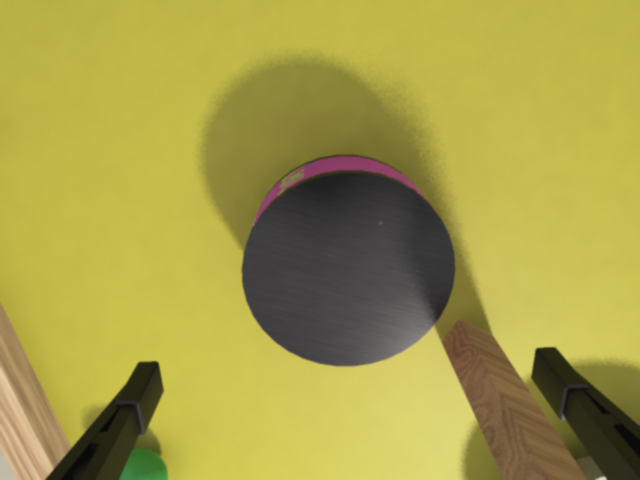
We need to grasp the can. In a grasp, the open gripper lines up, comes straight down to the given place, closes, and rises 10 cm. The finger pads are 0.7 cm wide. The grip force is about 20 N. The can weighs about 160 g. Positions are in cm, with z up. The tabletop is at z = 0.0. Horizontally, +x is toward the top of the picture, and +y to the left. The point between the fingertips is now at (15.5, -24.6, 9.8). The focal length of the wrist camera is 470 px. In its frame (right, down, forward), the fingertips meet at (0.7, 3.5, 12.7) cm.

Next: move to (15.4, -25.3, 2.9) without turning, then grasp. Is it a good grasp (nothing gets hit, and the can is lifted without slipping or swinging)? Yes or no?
Yes

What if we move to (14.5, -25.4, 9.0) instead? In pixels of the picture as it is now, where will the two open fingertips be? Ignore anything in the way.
(202, 387) and (541, 375)

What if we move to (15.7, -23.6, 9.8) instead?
(121, 370) and (494, 357)
